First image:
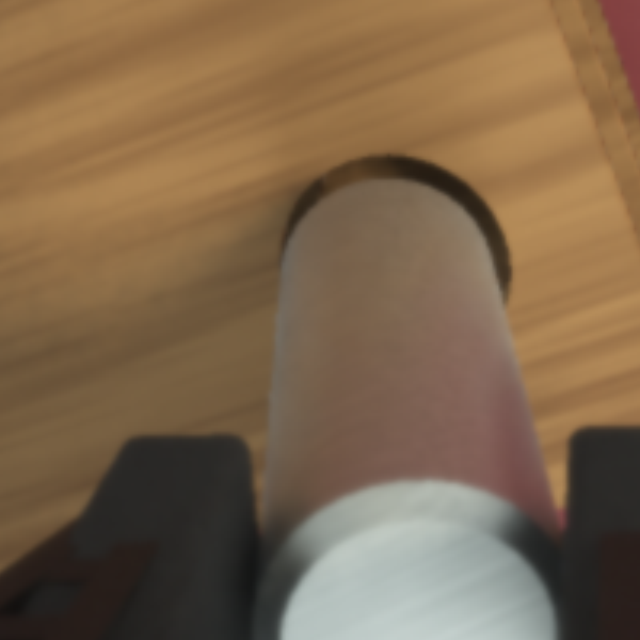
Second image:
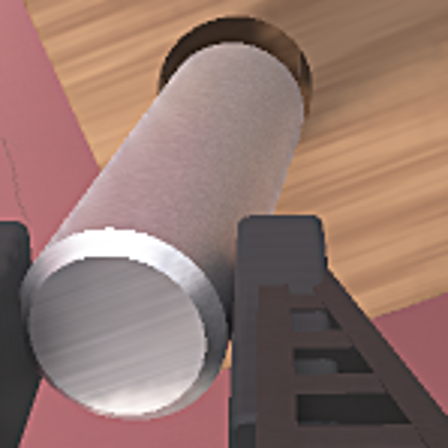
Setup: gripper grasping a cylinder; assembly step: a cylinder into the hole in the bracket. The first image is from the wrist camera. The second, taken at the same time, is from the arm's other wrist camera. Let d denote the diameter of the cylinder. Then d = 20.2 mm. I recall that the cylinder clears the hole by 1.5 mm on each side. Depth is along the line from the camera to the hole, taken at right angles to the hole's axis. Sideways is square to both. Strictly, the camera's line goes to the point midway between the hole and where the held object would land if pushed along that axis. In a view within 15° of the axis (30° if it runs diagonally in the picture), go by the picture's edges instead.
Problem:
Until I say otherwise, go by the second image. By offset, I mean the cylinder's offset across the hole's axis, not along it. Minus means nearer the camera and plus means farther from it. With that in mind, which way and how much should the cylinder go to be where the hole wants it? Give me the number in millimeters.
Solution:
-1 mm

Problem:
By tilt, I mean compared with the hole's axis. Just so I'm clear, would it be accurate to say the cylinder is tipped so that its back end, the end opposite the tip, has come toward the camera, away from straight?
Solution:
Yes

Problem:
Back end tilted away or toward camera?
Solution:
toward

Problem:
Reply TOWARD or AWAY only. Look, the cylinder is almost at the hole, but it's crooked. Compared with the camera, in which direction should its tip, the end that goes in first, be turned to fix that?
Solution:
TOWARD

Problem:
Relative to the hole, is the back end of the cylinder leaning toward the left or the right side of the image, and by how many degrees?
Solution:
Toward the left side, 11 degrees
